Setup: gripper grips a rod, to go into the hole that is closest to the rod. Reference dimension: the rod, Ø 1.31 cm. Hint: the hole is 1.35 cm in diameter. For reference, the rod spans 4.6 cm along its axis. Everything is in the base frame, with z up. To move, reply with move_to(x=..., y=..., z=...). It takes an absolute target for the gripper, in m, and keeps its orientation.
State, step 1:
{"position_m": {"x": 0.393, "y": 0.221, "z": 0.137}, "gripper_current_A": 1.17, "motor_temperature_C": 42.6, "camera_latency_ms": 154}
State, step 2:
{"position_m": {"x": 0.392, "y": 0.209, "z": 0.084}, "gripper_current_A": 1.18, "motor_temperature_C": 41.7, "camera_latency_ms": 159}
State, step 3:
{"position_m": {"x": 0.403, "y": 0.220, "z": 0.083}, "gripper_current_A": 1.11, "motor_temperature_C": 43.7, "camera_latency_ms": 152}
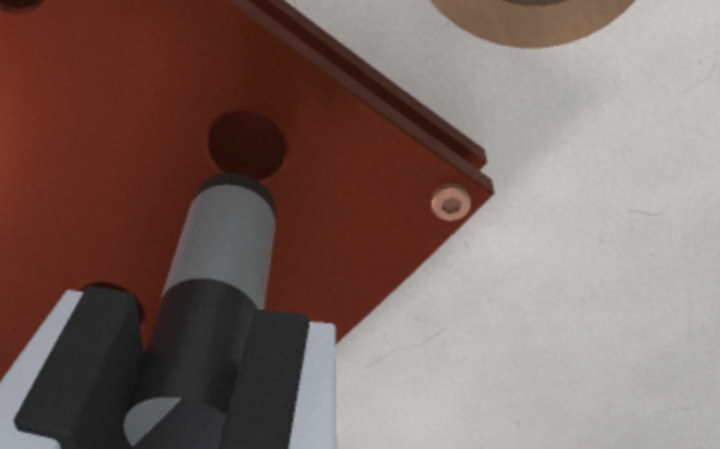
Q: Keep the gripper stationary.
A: move_to(x=0.403, y=0.220, z=0.083)

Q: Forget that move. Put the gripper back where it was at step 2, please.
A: move_to(x=0.392, y=0.209, z=0.084)

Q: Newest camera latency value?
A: 152 ms
